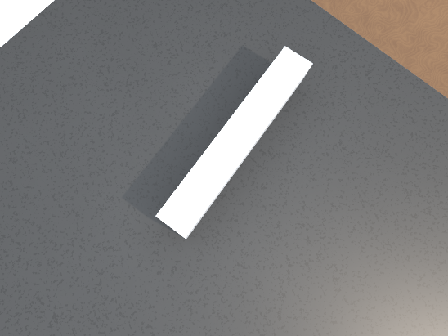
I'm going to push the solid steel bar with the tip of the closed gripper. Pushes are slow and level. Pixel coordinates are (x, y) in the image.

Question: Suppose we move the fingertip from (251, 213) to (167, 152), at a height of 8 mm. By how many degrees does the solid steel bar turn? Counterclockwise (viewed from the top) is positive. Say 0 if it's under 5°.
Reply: -41

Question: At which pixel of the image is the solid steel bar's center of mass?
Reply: (236, 141)
